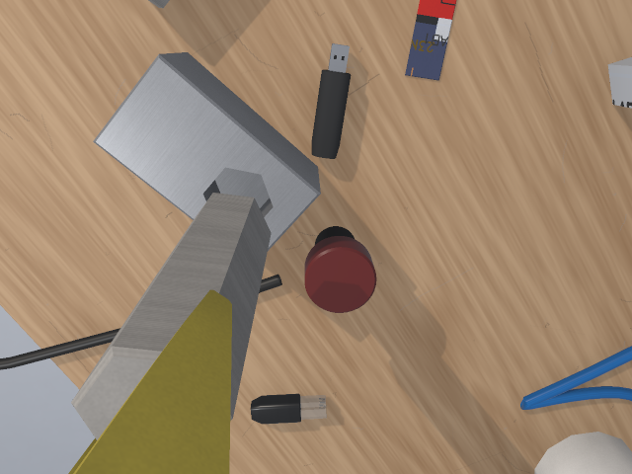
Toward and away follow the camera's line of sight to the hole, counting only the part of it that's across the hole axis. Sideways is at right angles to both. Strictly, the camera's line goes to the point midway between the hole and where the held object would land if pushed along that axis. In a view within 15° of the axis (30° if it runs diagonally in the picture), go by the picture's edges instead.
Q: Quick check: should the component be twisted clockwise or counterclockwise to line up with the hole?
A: clockwise
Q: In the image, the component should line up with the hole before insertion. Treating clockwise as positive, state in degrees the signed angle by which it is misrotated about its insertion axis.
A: -4°
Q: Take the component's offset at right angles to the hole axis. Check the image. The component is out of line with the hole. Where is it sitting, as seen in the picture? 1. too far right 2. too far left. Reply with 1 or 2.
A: 1
